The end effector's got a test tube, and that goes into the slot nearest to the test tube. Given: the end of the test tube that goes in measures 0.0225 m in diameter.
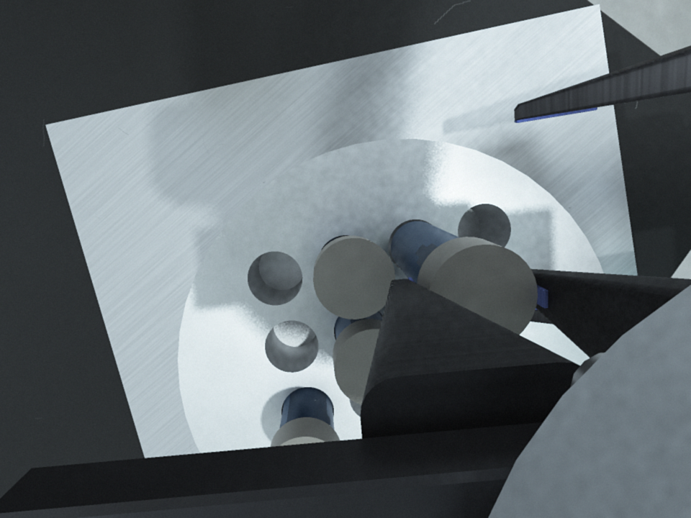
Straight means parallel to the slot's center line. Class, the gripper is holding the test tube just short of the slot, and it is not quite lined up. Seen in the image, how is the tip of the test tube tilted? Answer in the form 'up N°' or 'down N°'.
up 4.1°
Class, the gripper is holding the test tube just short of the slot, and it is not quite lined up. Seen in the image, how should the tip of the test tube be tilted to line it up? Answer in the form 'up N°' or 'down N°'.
down 4.1°
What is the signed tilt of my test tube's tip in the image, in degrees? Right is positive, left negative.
1.6°
